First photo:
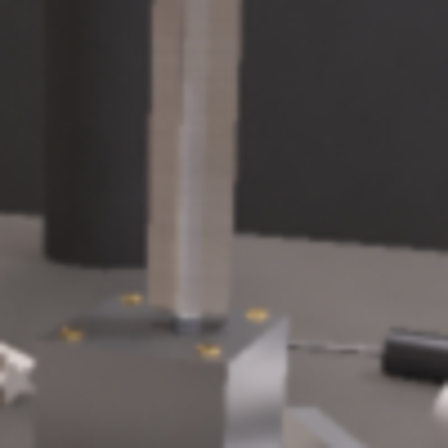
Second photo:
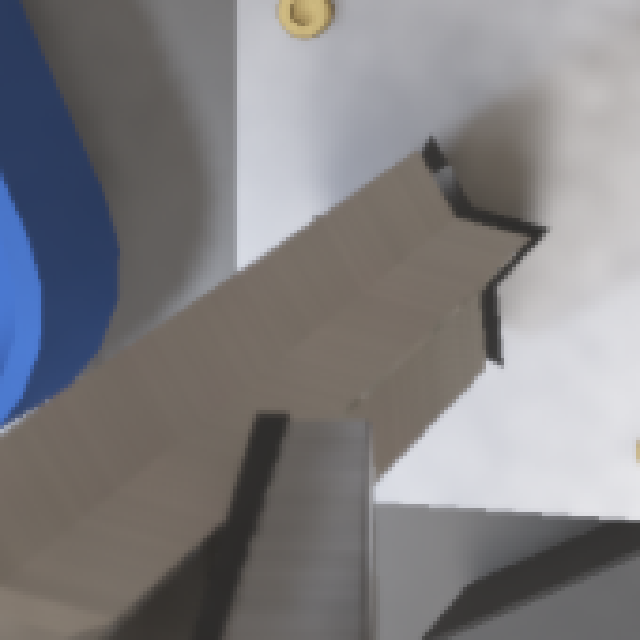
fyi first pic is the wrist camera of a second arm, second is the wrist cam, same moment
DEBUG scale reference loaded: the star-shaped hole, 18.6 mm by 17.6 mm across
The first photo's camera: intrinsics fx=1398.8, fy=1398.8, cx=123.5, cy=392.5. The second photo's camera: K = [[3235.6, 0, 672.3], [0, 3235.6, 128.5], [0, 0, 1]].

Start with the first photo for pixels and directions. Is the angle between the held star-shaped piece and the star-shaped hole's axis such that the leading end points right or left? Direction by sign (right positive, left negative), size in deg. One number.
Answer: 0.5
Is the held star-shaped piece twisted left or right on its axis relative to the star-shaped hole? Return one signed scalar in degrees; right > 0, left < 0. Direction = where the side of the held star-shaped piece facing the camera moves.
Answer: 0.0
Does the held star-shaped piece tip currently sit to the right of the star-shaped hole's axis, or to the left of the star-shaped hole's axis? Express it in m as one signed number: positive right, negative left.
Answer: -0.0001
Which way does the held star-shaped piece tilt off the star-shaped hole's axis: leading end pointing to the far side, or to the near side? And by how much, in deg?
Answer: 0.8° to the near side
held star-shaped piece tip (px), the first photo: [192, 310]
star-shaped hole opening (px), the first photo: [191, 326]
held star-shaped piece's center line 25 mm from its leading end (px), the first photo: [195, 185]
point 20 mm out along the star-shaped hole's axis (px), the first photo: [195, 227]
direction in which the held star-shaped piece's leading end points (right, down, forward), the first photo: [-0.02, 0.96, 0.28]
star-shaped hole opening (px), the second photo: [431, 261]
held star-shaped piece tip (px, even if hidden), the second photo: [420, 266]
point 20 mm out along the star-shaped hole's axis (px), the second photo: [358, 316]
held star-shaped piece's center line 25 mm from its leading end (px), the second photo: [328, 342]
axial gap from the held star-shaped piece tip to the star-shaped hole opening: 0.0032 m
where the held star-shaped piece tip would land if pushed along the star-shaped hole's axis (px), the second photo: [431, 258]
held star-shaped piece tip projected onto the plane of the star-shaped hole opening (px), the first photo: [191, 326]
